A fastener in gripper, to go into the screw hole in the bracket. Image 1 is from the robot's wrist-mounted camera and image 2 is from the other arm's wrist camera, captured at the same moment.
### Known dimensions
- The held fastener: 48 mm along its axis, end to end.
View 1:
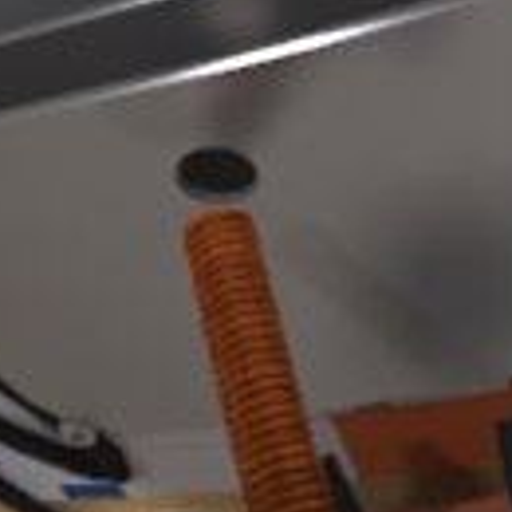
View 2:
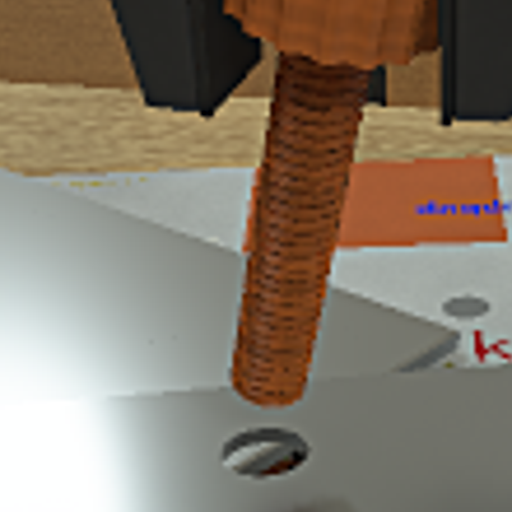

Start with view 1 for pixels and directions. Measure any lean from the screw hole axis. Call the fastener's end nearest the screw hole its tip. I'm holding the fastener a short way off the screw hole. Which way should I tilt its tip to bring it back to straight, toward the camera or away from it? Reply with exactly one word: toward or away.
away
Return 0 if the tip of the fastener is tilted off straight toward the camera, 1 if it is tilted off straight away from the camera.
0
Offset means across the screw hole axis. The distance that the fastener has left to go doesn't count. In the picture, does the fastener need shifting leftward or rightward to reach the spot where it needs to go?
It needs shifting leftward.
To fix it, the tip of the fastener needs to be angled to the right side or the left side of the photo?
It needs to be angled to the right side.
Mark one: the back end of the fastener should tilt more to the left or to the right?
left
